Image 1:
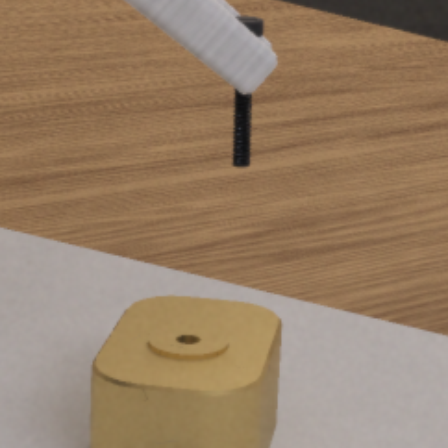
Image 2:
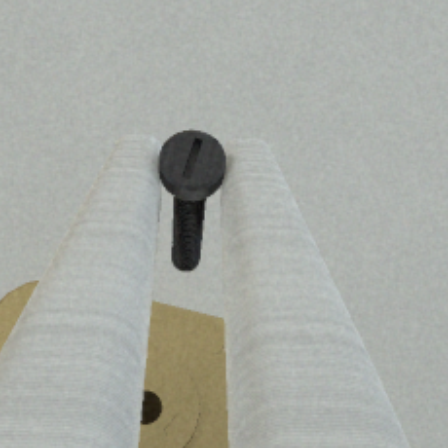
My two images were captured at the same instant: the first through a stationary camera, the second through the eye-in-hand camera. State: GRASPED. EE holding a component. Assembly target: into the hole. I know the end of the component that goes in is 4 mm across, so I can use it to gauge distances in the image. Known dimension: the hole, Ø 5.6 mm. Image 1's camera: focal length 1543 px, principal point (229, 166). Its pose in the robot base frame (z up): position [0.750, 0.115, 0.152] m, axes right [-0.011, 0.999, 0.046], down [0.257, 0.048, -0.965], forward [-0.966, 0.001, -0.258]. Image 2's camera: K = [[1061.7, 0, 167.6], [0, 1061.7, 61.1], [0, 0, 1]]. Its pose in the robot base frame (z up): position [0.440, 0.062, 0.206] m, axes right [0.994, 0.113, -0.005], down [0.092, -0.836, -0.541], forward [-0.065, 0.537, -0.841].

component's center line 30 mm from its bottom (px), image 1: (245, 25)
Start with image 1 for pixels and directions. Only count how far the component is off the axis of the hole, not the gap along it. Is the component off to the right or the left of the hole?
It's off to the right.
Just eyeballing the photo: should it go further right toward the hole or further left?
It should go further left.
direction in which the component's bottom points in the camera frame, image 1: [-0.02, 0.96, 0.27]
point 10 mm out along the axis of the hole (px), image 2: (144, 390)
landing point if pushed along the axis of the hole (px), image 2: (183, 353)
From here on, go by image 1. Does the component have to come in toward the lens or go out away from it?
out
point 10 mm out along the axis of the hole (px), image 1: (190, 296)
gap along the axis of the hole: 41.8 mm
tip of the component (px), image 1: (241, 165)
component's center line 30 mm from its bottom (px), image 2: (192, 163)
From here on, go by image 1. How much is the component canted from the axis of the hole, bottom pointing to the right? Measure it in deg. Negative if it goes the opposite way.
1.3
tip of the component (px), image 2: (185, 259)
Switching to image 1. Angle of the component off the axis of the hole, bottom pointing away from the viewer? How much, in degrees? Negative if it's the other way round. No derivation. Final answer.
1.0
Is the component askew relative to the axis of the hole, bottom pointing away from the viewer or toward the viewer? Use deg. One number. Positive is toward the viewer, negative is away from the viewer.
-1.0
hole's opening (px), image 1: (188, 339)
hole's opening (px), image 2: (145, 407)
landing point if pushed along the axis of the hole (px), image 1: (231, 350)
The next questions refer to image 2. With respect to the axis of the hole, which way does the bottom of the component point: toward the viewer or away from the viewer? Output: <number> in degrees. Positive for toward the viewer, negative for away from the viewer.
-1.4
